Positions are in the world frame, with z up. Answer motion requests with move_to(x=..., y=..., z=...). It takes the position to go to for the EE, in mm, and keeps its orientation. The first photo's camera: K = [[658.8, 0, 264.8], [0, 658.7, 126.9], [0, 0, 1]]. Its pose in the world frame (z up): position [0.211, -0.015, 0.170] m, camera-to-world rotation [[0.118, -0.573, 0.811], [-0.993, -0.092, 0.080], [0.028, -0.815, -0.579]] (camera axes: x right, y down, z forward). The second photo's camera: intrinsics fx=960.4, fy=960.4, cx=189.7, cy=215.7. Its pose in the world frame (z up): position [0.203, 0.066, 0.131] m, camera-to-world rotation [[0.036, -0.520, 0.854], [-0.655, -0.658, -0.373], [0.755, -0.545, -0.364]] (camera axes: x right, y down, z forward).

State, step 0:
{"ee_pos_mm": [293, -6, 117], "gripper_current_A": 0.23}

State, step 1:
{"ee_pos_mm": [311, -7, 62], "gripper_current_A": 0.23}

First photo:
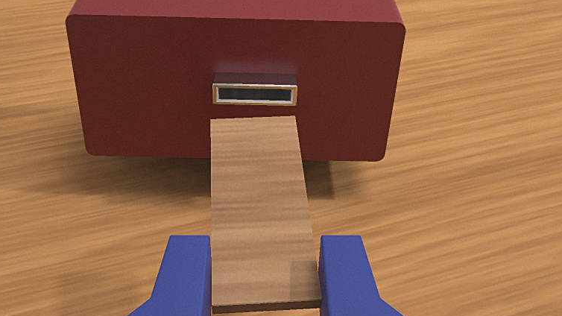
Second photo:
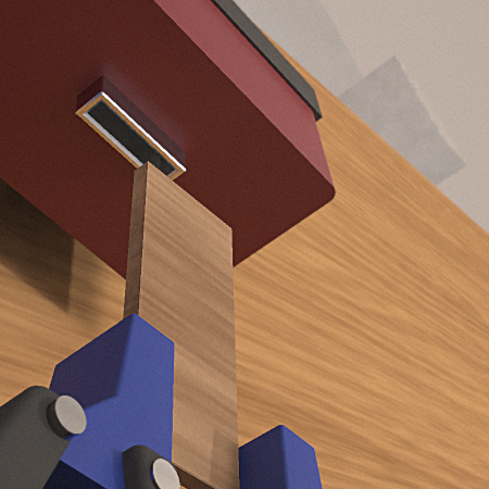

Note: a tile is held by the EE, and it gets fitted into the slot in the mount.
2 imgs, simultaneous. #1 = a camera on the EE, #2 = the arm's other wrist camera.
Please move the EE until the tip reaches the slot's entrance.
move_to(x=346, y=-3, z=48)
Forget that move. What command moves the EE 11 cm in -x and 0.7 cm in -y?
move_to(x=201, y=-14, z=62)
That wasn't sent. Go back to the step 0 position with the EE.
move_to(x=293, y=-6, z=117)
